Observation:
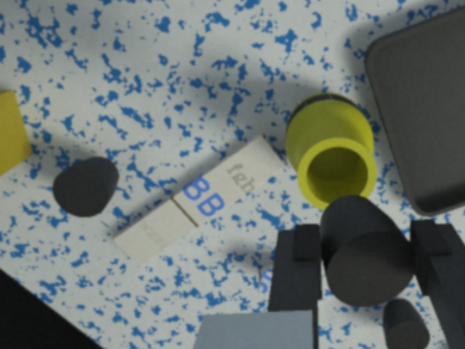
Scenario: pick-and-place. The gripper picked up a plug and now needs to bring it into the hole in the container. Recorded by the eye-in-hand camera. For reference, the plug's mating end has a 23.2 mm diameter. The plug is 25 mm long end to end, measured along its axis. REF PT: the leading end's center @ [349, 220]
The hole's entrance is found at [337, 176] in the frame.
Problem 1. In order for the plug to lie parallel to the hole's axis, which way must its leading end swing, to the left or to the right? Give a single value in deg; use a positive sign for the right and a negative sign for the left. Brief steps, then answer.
Leading end at [349, 220]
20 mm back along its center line: [367, 259]
If it were straight, that would be at [357, 254]
The difference has a component of 8.2 px to the right
At about 3.72 px/mm, that's 8.2 / 3.72 = 2.2 mm
Its back end leans asin(2.2 / 20) = 6° that way, so its leading end points to the left
=> 6
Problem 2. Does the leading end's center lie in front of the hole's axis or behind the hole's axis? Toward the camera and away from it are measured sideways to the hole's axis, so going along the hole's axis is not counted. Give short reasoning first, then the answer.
Leading end at [349, 220], hole at [337, 176]
Gap along the axis ≈ 40.4 mm
Pushed straight in, it lands at [337, 173]
Its miss has a component of 3.0 px toward the viewer
Scale that way ≈ 2.42 px/mm
Offset = 3.0 / 2.42 = 1.2 mm
=> in front
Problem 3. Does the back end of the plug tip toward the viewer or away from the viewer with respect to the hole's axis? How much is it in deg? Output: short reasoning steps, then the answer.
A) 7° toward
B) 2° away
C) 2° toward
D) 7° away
If it were straight, the plug would be seen about 28° from end-on
It's seen about 35° from end-on
Its back end leans 35 - 28 = 7° away from the viewer, so its leading end points toward the viewer
=> D
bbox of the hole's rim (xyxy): [306, 146, 368, 204]
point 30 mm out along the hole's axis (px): [345, 209]
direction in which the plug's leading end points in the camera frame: [-0.19, -0.46, 0.87]
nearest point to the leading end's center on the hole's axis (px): [349, 224]
